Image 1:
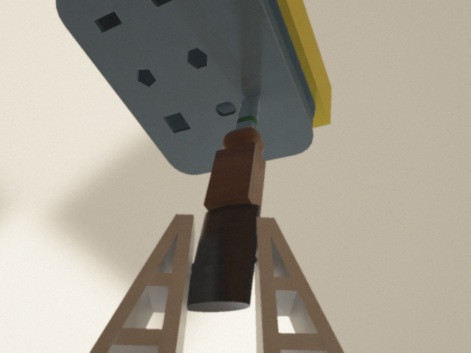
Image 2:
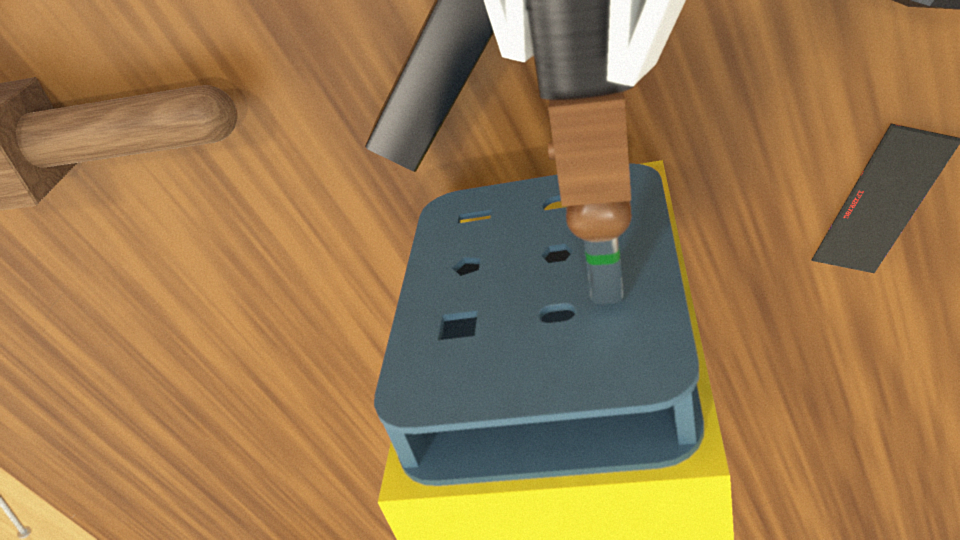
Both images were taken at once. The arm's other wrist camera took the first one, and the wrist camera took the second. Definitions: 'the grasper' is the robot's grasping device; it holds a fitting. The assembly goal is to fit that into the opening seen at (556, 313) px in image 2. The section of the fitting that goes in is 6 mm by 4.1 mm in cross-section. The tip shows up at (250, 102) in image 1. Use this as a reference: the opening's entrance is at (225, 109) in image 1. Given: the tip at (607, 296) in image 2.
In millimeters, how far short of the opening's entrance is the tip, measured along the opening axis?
1.8 mm
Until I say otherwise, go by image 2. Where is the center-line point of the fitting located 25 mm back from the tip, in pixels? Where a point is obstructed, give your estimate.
(595, 187)
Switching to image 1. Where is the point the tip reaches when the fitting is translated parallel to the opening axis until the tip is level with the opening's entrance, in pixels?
(251, 99)
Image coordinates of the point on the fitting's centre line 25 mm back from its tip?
(241, 158)
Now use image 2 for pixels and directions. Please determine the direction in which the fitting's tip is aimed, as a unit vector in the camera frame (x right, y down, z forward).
[0.18, 0.75, 0.63]
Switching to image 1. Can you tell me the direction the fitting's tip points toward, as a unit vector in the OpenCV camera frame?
[0.13, -0.73, 0.67]
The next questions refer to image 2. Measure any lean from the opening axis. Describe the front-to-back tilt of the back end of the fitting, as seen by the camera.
Leaning toward the camera
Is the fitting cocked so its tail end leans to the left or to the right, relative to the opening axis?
Right
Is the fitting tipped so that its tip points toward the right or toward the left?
Its tip points toward the left.
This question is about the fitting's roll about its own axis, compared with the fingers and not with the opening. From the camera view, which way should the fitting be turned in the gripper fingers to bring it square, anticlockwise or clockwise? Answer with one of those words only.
clockwise
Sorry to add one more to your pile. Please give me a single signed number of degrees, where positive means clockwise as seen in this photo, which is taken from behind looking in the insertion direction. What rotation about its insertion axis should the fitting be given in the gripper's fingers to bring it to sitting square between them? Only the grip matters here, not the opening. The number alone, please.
26
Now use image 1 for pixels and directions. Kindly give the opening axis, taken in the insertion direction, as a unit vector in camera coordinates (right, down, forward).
[0.20, -0.72, 0.67]
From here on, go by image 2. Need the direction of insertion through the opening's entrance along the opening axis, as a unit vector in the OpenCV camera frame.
[0.23, 0.77, 0.59]
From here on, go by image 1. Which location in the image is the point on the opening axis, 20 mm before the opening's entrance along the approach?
(211, 149)
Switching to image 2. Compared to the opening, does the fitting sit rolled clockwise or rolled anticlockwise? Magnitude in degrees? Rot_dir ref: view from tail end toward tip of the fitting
2° clockwise
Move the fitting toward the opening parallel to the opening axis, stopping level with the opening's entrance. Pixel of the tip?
(608, 303)
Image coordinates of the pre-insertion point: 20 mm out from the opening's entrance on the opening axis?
(537, 229)
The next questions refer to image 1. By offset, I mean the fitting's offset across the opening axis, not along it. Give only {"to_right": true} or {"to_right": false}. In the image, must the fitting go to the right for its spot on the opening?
{"to_right": false}
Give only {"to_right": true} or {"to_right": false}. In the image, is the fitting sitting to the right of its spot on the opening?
{"to_right": true}
